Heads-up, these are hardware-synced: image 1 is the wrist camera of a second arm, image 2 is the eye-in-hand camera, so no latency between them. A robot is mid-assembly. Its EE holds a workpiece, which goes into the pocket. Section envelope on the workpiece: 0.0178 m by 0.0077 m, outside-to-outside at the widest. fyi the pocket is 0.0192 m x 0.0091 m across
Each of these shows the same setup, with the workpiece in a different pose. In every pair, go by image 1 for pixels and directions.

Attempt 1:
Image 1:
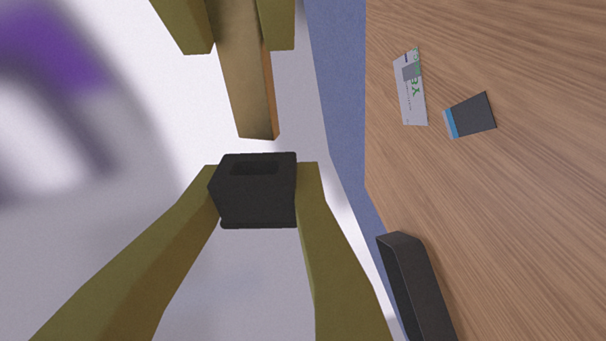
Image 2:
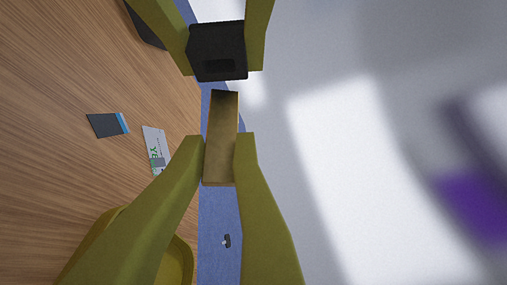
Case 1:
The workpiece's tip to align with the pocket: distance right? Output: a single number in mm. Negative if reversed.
-4.7
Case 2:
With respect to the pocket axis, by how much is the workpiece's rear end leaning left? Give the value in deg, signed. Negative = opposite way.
-1
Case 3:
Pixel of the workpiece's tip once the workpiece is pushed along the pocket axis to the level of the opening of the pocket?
(261, 144)
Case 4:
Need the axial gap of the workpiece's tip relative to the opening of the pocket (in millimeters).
4.5 mm

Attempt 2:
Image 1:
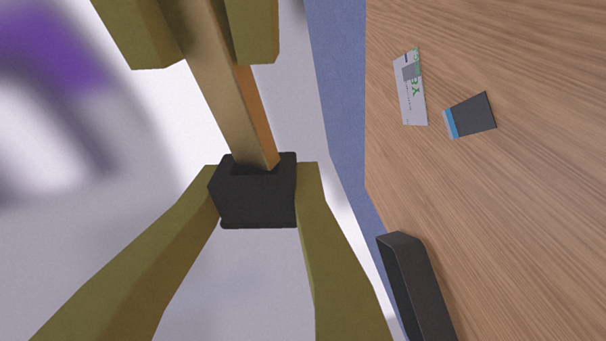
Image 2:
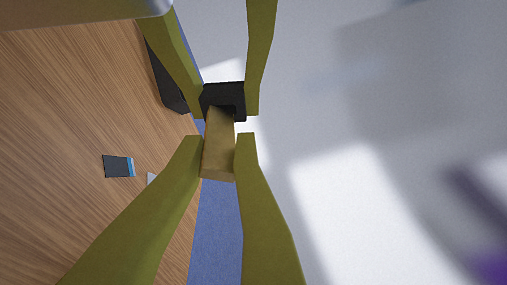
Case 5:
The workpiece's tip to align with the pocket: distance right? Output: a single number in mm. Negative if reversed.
-1.7
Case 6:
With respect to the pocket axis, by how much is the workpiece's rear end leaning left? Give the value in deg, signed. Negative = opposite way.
8
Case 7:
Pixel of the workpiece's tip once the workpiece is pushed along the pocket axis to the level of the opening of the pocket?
(259, 167)
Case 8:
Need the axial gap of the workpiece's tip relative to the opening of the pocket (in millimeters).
2.6 mm

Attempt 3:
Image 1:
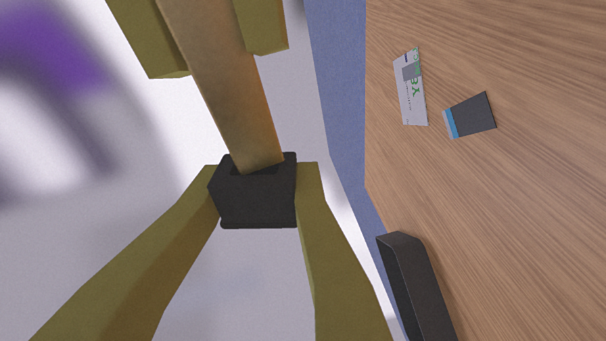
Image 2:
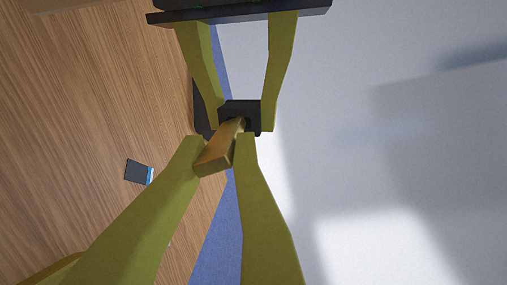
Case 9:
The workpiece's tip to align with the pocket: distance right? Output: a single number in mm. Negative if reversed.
-2.9
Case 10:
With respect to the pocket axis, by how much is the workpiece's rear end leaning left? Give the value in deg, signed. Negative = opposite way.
7
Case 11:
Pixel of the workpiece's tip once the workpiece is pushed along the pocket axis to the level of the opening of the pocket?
(262, 167)
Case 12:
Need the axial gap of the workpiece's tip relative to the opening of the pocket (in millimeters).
1.7 mm

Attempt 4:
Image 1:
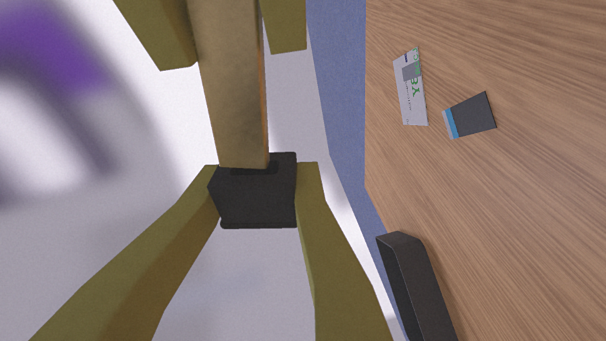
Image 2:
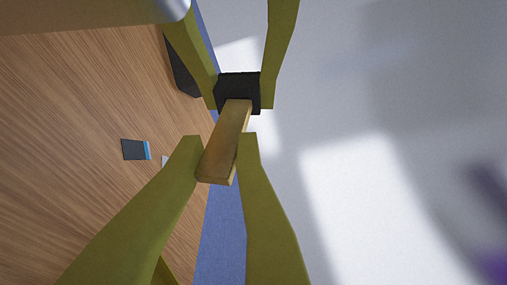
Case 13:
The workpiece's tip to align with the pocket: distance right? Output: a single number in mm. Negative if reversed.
3.1
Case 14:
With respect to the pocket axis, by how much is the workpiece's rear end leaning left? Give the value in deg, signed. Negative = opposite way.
-7
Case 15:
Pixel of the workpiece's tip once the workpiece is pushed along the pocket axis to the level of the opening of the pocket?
(247, 171)
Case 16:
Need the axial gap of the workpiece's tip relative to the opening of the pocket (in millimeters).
3.8 mm

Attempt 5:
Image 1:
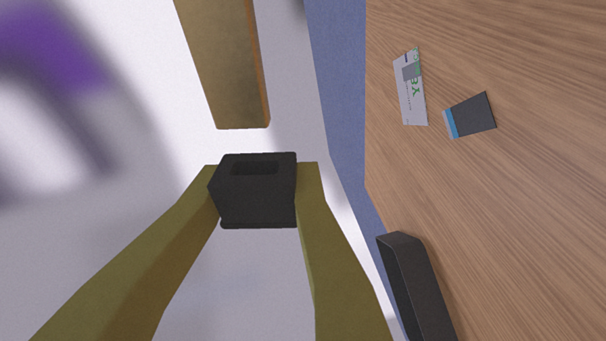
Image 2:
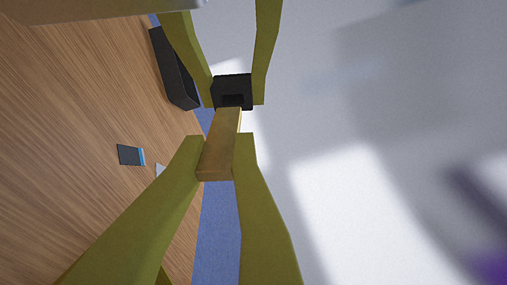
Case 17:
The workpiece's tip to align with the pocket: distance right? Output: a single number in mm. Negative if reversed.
0.0
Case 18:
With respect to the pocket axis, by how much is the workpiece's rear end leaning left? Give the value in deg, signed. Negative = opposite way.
0
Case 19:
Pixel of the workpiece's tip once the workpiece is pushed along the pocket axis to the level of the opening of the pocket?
(255, 167)
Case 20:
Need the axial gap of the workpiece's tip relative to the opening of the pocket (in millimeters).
18.9 mm

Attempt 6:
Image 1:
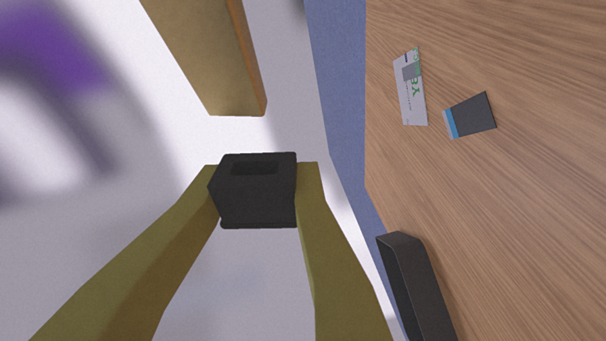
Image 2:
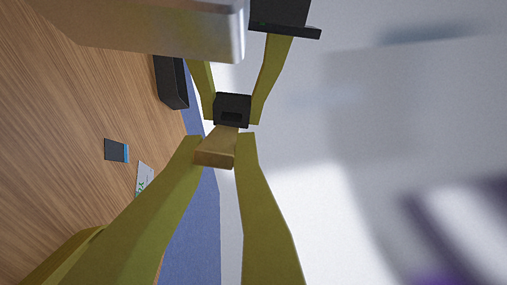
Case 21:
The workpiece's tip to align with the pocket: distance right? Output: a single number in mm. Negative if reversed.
0.5
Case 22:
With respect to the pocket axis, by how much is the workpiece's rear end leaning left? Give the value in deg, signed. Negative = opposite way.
7
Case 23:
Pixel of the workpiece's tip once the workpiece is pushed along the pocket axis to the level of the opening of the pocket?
(254, 171)
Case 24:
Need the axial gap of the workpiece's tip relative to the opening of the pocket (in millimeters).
25.6 mm
